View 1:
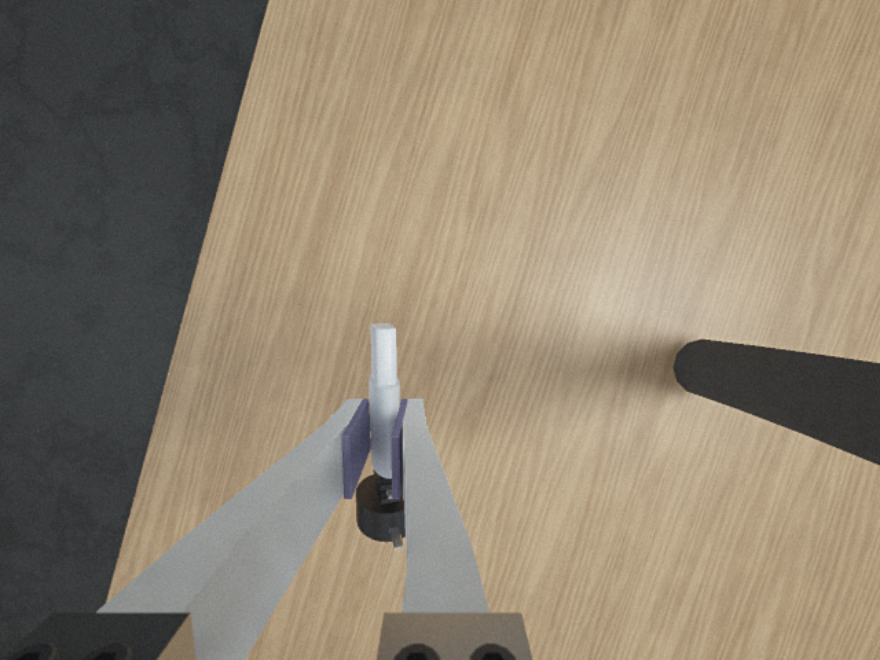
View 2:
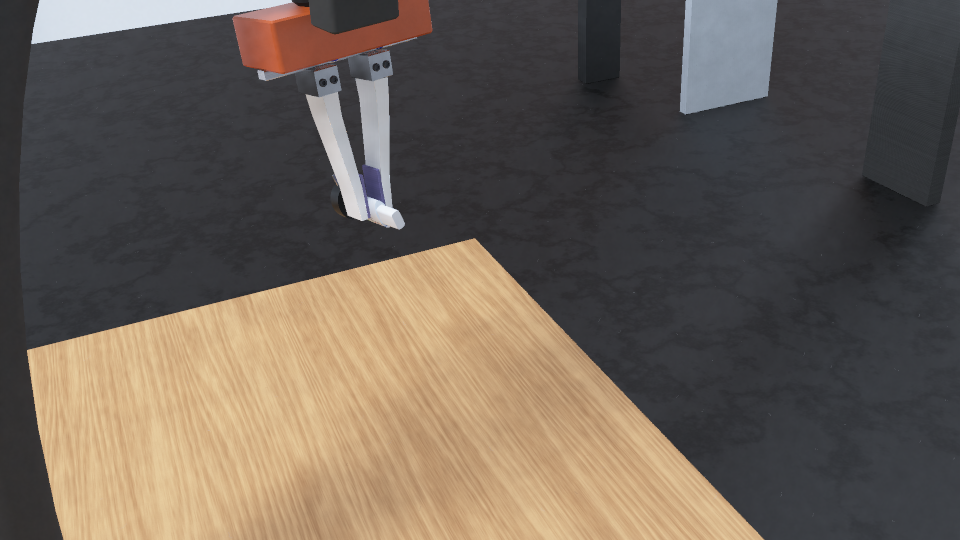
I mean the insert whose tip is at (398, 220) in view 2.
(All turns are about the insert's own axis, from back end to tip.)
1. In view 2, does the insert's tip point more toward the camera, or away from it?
Toward
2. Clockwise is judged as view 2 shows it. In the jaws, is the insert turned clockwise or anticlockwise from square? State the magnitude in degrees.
17° anticlockwise
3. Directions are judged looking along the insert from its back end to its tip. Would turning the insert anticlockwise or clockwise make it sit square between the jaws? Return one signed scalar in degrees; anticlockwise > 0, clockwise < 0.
17
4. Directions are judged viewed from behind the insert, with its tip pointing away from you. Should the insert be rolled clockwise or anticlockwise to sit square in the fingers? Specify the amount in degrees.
17° anticlockwise
